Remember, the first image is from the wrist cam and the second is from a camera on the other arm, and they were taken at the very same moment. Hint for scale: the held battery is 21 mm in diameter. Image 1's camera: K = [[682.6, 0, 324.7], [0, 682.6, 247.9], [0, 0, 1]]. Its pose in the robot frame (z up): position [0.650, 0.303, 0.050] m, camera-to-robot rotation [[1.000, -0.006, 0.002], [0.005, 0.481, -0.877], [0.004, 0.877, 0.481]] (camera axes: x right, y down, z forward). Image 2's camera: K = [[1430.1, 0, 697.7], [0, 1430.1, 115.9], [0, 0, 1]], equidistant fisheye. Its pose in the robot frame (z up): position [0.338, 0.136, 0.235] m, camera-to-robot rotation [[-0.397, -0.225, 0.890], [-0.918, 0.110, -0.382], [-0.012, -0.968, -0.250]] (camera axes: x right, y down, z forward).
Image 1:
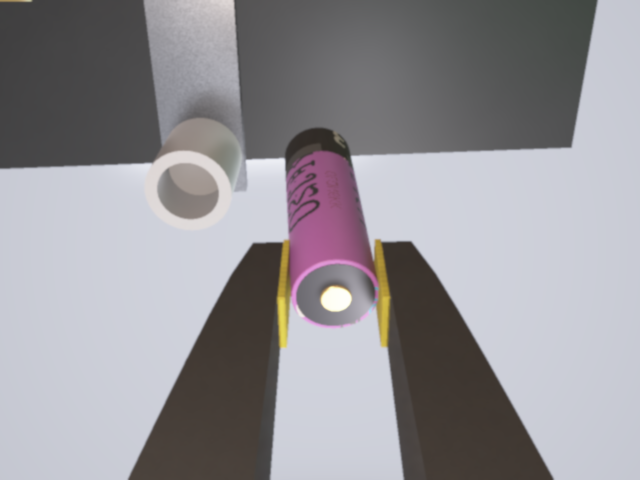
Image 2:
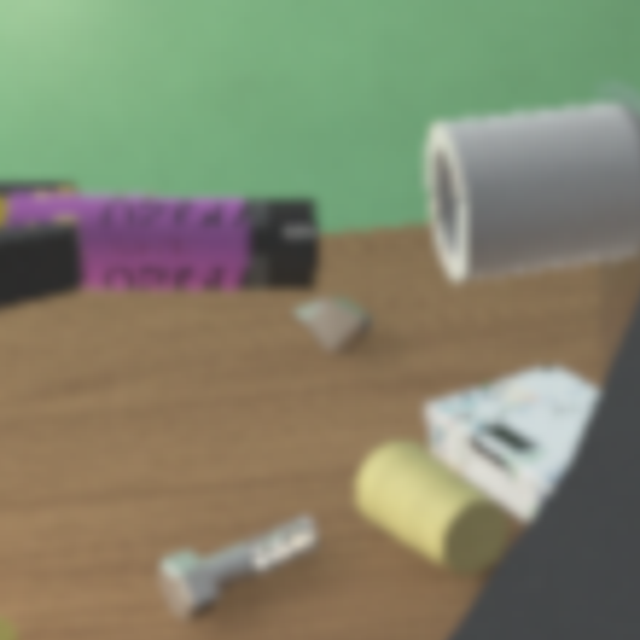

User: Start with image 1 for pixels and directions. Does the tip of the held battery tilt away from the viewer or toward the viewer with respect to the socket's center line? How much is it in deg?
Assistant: Toward, 5°
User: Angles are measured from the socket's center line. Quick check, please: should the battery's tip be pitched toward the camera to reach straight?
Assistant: No
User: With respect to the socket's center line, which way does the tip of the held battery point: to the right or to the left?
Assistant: Left
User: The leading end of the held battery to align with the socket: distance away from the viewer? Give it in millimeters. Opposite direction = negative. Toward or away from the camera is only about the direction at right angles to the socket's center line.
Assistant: 33.1
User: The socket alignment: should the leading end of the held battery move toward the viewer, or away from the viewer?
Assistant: Away
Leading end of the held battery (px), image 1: (317, 157)
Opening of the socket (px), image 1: (188, 191)
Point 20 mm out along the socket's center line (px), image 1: (177, 216)
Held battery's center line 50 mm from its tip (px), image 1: (329, 247)
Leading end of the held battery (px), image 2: (315, 244)
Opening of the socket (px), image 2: (446, 202)
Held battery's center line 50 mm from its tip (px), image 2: (97, 242)
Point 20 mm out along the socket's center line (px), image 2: (346, 215)
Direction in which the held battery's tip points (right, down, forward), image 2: [0.94, 0.02, 0.35]
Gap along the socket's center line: 20.9 mm
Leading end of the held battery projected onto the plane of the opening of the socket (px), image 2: (404, 232)
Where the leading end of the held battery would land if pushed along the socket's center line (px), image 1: (317, 135)
